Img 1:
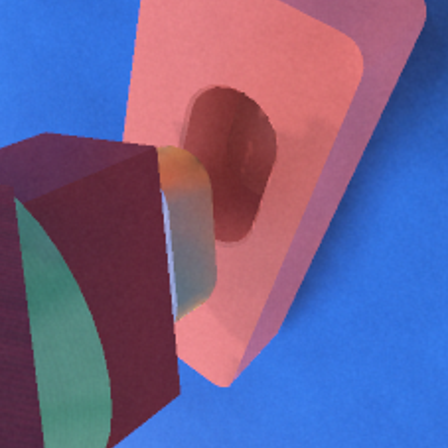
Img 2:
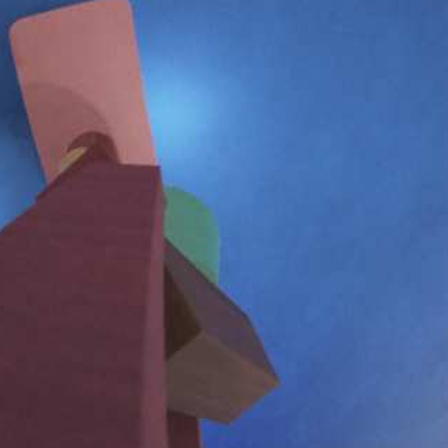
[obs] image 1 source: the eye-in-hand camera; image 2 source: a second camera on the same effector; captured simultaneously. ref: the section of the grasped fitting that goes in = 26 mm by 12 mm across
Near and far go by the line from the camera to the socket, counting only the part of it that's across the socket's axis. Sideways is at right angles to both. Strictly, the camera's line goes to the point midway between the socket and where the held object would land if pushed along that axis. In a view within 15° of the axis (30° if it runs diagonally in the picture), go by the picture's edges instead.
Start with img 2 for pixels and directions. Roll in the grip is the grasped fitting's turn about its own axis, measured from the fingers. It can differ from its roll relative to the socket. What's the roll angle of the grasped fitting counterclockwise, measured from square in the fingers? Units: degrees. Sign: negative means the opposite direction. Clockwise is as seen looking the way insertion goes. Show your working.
Across its tip, its midline runs from (80, 194) to (110, 167)
Square in the fingers, that would run from (76, 188) to (113, 174)
So it's rolled about 26° counterclockwise
Final answer: 26
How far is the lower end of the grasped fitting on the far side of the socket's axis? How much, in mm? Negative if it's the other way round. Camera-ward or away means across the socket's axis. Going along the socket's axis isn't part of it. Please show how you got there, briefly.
Img 2: tip at (95, 181), socket at (97, 178)
Img 1: tip at (184, 226), socket at (219, 172)
Let g be the gap along the axis, d the offset away from img 2's camera, and s the offset to the right in img 2
s ≈ -0.9 mm
In img 2 it looks 0.3 mm out along the axis: 0.39 g + 0.92 d + 0.01 s = 0.3
In img 1 it looks 9.2 mm out along the axis: 0.73 g - 0.57 d + 0.38 s = 9.2
Solving: g = 10.0 mm, d = -3.9 mm
Final answer: -3.9
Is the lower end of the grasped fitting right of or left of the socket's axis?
left
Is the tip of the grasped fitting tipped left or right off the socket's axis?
left
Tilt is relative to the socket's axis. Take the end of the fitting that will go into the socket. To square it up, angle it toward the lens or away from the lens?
Away from the lens
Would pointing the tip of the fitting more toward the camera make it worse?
Yes
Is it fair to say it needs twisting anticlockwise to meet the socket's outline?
No
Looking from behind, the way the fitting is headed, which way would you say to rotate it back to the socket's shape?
Clockwise.
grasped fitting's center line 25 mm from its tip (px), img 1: (65, 292)
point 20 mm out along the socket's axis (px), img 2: (109, 206)
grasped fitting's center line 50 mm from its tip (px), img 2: (166, 308)
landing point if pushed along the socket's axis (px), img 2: (90, 169)
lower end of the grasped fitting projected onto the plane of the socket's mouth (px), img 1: (221, 194)
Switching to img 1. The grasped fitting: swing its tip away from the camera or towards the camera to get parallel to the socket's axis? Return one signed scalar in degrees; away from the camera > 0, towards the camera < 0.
-8
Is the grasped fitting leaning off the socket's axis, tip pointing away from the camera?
yes
